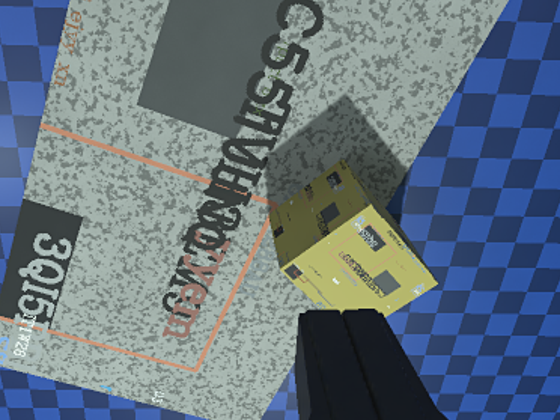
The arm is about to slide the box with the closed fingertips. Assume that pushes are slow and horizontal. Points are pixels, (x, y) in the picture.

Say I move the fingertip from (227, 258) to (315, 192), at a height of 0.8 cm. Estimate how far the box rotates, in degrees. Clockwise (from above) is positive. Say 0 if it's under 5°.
56
